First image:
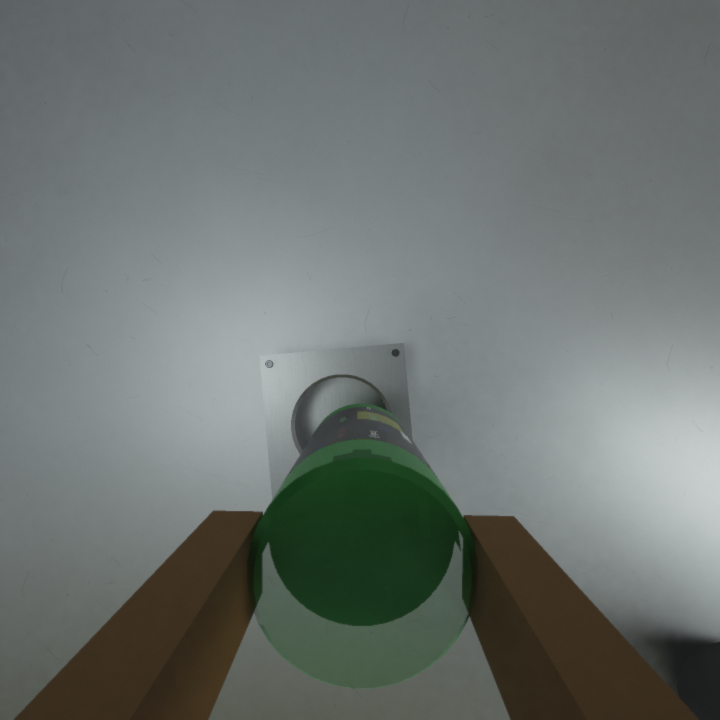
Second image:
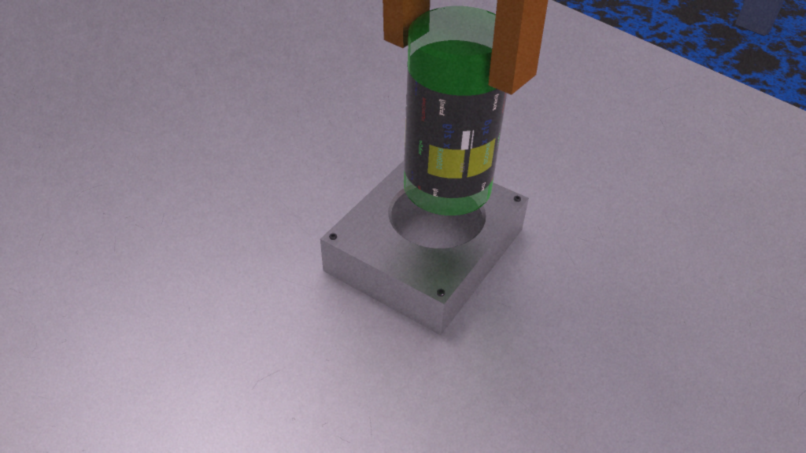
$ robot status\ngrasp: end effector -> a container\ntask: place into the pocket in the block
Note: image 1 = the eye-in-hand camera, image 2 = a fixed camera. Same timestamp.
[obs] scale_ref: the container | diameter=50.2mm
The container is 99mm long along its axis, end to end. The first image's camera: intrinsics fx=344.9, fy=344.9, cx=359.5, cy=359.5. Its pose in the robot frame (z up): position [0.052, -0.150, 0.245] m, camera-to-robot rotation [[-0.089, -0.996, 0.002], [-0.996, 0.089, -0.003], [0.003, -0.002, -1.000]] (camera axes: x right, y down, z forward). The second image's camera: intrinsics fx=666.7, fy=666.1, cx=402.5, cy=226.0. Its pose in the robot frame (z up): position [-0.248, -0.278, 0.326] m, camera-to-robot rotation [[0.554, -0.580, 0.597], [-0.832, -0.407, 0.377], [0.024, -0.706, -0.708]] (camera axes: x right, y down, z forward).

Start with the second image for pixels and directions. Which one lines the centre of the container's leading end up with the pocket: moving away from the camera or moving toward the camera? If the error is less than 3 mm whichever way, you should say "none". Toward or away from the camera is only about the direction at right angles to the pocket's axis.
away
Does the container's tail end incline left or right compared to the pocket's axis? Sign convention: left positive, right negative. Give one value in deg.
0
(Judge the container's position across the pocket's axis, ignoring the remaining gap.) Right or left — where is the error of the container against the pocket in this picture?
Right
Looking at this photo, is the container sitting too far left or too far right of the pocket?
It's sitting too far right.
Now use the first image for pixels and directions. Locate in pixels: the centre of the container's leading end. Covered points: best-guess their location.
[360, 453]
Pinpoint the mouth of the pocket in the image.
[342, 425]
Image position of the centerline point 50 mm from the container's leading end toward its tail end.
[361, 491]
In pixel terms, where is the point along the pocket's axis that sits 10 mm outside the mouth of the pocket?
[341, 428]
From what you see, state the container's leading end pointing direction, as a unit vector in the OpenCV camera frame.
[0.00, 0.00, 1.00]
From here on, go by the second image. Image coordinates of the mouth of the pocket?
[436, 212]
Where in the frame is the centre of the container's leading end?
[447, 187]
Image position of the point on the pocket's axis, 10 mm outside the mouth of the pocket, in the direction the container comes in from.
[437, 200]
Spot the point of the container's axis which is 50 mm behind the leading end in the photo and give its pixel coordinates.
[454, 115]
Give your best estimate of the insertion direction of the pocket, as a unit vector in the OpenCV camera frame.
[-0.02, 0.71, 0.71]
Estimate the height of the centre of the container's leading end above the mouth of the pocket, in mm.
32.5 mm
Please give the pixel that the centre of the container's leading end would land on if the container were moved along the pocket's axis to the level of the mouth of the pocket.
[443, 227]
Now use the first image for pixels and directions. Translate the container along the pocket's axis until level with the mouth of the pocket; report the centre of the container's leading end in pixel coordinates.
[360, 438]
